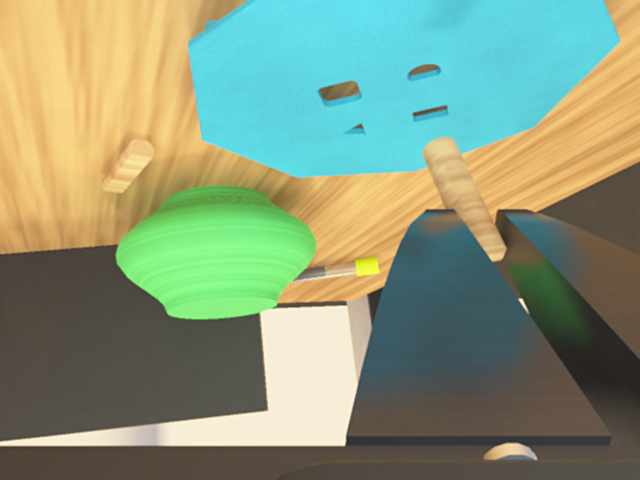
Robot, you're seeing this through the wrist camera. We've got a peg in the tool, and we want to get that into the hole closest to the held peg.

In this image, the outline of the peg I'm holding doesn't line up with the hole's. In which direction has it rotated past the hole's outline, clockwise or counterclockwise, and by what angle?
Clockwise, 16°.
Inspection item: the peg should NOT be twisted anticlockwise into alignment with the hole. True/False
False
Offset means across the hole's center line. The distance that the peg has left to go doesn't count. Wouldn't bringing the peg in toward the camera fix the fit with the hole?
No
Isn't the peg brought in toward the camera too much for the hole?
Yes
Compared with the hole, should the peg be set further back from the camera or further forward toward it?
Further back
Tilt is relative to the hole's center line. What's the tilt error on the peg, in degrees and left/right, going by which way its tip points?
10° left
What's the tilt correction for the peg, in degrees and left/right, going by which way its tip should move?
10° right
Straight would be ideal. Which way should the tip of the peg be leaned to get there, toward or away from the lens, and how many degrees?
Toward the lens, 18°
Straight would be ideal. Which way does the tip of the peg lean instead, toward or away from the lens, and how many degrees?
Away from the lens, 18°
